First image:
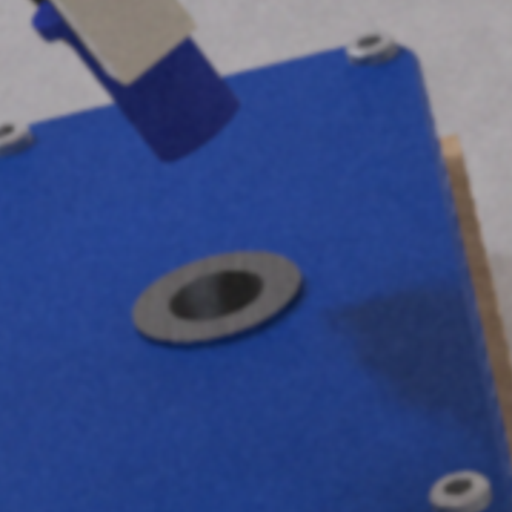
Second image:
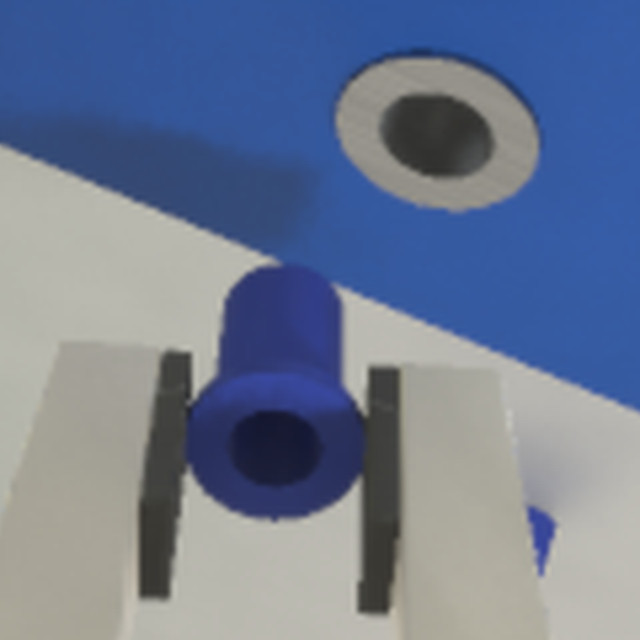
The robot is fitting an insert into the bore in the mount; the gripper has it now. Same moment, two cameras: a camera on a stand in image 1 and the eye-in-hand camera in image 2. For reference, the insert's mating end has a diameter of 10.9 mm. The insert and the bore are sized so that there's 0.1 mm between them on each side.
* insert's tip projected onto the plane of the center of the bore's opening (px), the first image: [253, 319]
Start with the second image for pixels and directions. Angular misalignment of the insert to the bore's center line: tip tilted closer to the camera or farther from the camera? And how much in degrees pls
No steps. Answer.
farther, 21 deg
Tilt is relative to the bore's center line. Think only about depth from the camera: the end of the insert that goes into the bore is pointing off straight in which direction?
Away from the camera
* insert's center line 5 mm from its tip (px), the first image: [172, 95]
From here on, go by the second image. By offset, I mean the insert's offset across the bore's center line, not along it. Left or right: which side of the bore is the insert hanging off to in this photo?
left
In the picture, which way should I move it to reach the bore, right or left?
right
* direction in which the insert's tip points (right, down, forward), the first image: [0.55, 0.74, 0.38]
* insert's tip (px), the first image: [199, 130]
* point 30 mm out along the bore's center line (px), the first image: [149, 60]
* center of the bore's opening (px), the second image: [436, 136]
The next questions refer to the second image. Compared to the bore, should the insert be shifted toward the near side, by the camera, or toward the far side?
Toward the near side, 3 mm.
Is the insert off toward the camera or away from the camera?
away from the camera
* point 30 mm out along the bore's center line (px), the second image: [365, 378]
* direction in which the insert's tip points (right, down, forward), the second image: [0.02, -0.59, 0.81]
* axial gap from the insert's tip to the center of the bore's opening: 24 mm
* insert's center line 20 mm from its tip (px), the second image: [274, 444]
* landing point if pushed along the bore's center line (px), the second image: [346, 128]
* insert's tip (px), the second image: [283, 316]
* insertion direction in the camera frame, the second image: [0.24, -0.79, 0.56]
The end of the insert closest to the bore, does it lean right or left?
It leans left.
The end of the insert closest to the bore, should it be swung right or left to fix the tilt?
It should be swung right.
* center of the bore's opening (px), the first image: [216, 295]
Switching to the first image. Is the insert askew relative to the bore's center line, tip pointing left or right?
right
